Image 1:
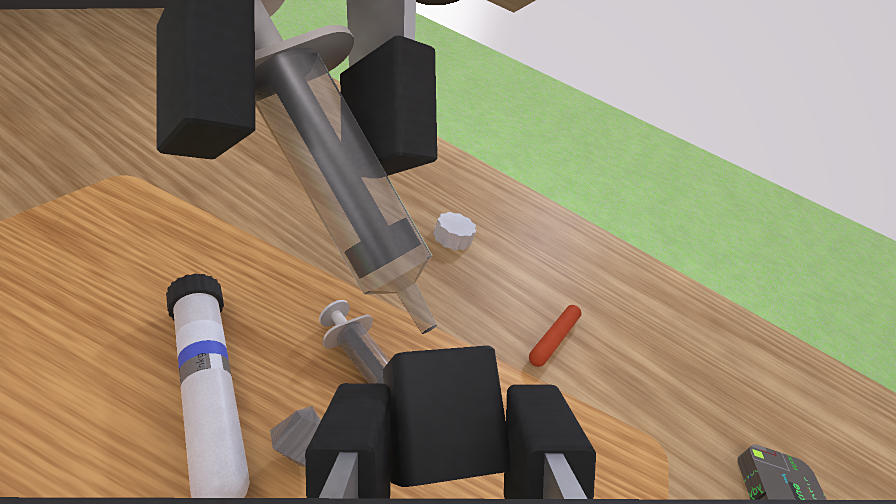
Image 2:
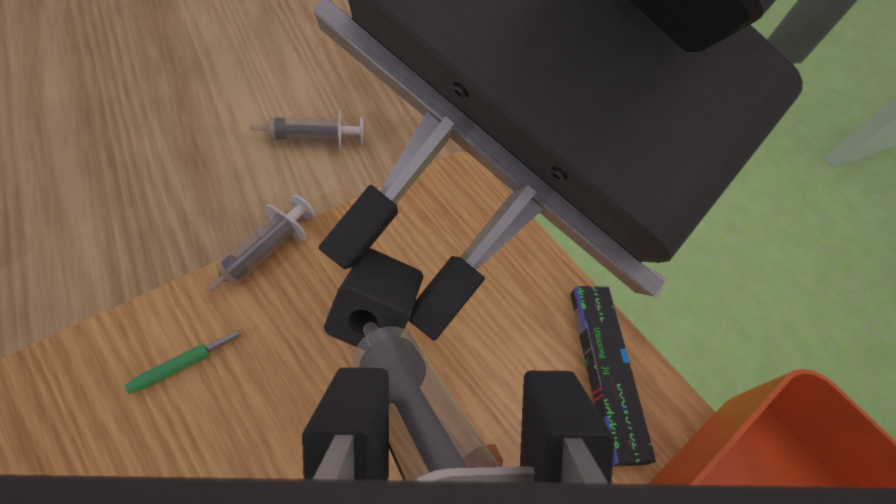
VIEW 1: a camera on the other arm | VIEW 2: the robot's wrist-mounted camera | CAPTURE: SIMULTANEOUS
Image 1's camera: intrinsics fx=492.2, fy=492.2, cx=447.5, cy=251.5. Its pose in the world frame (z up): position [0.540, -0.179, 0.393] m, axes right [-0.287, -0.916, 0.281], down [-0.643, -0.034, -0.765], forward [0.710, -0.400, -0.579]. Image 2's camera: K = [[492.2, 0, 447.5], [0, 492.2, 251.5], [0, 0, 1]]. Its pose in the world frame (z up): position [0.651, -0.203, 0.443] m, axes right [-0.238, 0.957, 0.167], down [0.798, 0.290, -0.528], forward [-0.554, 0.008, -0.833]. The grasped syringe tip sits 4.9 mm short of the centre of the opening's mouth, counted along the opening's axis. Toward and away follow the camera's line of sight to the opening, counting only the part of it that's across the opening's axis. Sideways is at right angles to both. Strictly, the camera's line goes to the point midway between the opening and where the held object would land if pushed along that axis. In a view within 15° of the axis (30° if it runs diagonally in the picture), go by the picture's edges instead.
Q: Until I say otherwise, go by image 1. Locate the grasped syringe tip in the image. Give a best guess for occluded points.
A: (429, 329)

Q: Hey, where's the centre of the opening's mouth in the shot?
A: (439, 356)

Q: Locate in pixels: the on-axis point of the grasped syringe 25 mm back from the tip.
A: (367, 220)

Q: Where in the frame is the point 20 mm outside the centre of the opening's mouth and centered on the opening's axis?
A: (429, 264)

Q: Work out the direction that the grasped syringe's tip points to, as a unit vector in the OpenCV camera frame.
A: [0.49, 0.87, 0.05]

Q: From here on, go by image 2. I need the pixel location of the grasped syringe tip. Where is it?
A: (369, 328)

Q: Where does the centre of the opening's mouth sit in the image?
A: (363, 322)

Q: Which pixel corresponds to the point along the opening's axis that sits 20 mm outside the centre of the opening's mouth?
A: (339, 372)

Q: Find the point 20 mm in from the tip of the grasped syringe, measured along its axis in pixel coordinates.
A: (394, 373)

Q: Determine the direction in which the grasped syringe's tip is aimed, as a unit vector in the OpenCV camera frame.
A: [-0.41, -0.38, 0.83]

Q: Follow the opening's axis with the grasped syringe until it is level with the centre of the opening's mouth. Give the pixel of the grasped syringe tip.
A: (374, 317)

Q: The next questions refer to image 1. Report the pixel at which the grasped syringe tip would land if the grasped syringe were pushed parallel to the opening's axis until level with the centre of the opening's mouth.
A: (432, 354)

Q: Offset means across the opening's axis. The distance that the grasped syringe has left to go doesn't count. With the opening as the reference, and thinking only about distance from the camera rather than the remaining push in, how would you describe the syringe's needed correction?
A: Further from the camera

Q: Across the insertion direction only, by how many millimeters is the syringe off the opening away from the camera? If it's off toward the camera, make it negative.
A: -3.6 mm

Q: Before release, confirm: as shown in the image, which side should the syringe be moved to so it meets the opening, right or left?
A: Right

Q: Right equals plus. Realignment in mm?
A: 1.4 mm

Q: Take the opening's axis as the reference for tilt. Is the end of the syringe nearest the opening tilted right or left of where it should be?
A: right

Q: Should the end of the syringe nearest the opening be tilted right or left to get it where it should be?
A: left

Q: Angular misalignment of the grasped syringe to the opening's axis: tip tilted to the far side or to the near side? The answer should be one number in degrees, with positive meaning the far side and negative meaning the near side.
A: 23

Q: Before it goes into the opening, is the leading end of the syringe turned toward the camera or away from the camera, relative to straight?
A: away

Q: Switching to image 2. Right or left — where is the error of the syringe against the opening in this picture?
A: Right

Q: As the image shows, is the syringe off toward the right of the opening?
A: Yes
